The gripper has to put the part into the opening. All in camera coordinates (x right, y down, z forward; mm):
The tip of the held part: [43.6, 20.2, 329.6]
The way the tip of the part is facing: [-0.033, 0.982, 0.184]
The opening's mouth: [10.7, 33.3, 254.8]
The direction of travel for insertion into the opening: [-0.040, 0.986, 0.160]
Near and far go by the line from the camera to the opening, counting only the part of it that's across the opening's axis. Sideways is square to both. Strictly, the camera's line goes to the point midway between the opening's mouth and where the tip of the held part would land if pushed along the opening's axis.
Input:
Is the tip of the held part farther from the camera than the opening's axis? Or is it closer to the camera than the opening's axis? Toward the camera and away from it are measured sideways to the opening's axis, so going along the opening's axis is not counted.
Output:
Farther
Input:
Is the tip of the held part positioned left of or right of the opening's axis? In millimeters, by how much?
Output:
Right, 24.7 mm
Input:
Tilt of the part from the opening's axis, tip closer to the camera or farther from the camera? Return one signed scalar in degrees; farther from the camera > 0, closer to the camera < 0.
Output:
1.4
